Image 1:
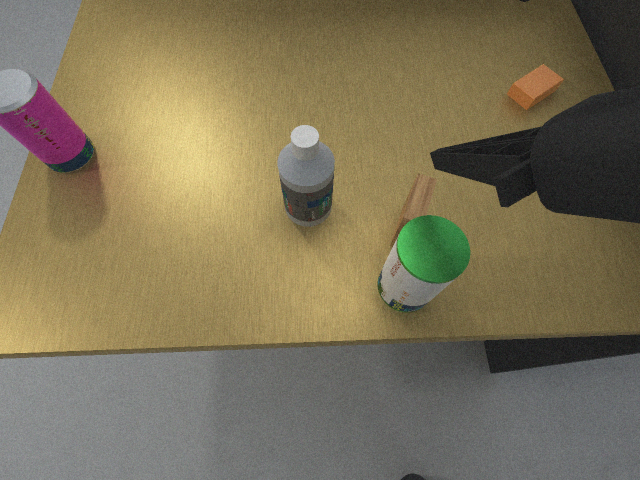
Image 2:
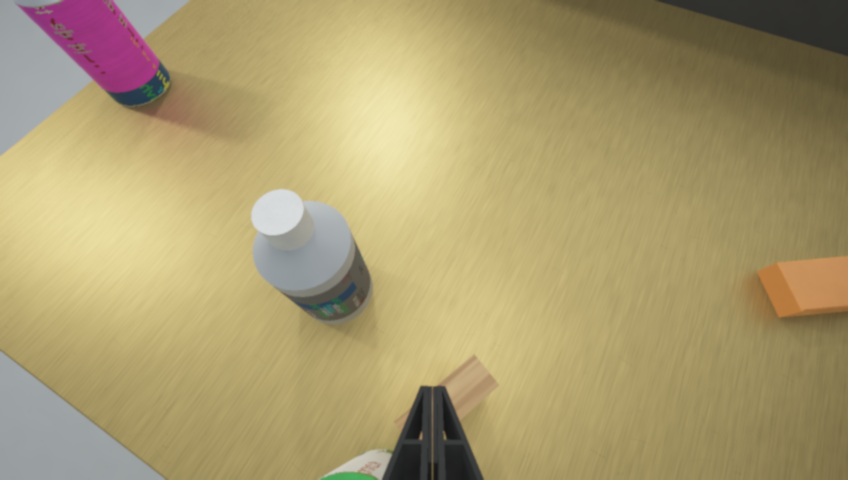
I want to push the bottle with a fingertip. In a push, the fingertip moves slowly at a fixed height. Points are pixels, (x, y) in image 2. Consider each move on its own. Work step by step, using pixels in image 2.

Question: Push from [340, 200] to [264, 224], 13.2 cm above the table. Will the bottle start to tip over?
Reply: Center of mass: [319, 265]
The push is 13.2 cm up, and the edge of the base is 3.1 cm past the center of mass.
Tipping takes table friction over about 0.2, and most tables have more.
Answer: Yes

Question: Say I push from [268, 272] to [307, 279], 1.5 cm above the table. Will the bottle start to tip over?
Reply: Center of mass: [319, 265]
The push is 1.5 cm up, and the edge of the base is 3.1 cm past the center of mass.
Tipping takes table friction over about 2.1, and most tables have less.
Answer: No.

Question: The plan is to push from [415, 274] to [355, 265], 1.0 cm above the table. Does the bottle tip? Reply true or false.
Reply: Center of mass: [319, 265]
The push is 1.0 cm up, and the edge of the base is 3.1 cm past the center of mass.
Tipping takes table friction over about 3.1, and most tables have less.
Answer: false
